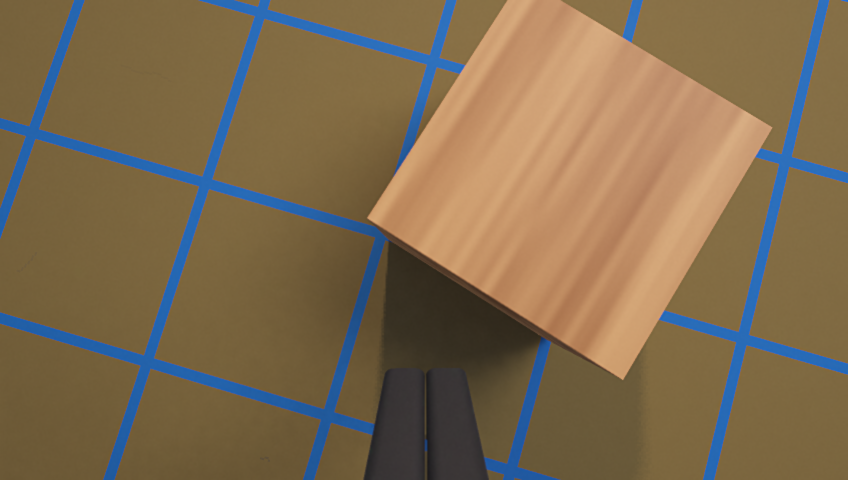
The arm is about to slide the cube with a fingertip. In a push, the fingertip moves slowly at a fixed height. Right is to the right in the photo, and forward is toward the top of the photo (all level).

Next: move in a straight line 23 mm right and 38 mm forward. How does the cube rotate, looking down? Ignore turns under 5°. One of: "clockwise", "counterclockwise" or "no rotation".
no rotation

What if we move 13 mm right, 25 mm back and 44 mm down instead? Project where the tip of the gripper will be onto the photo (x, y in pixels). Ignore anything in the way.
(470, 447)

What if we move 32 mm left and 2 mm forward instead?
(274, 392)

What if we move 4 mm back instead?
(425, 419)
